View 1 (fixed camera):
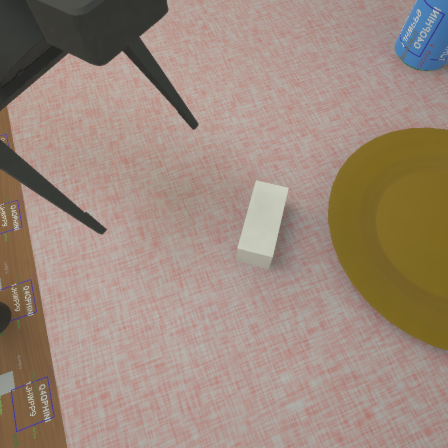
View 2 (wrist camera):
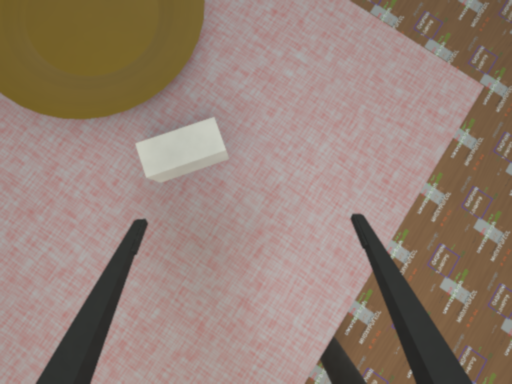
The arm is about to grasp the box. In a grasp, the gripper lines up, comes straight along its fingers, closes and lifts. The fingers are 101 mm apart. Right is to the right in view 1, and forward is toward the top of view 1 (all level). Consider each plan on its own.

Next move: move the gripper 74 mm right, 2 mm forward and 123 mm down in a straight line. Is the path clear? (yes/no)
no

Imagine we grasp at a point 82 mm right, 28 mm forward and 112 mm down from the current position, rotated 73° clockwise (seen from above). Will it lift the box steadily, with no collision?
Yes.

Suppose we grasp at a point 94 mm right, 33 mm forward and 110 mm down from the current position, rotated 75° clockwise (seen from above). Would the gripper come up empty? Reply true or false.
false

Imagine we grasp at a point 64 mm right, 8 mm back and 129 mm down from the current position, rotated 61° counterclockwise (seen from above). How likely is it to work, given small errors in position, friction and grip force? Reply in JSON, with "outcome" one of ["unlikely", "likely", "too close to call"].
{"outcome": "unlikely"}

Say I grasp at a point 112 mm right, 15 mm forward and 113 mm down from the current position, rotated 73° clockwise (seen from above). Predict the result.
It's held firmly, and lifts cleanly.

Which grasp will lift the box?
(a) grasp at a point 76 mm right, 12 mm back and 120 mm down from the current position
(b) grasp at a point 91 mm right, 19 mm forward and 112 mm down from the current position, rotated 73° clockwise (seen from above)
(b)

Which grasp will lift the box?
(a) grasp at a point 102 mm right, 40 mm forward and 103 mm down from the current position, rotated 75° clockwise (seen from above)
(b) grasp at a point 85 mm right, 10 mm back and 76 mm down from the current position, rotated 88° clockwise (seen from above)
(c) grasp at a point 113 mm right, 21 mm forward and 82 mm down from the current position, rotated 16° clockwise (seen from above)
(a)
